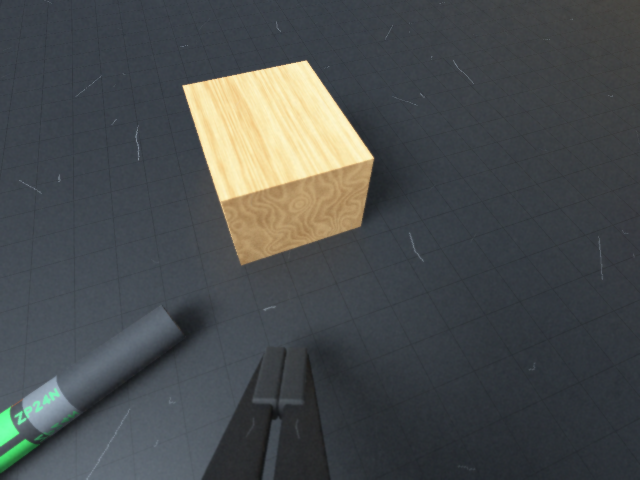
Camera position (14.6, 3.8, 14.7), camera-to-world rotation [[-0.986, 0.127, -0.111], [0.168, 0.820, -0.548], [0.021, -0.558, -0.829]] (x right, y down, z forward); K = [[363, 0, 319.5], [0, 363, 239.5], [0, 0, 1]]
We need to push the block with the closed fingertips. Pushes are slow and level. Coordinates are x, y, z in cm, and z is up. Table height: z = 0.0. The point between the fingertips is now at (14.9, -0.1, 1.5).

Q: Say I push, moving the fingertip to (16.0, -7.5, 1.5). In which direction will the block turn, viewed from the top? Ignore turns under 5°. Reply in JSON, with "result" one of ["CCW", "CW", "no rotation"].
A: {"result": "CW"}
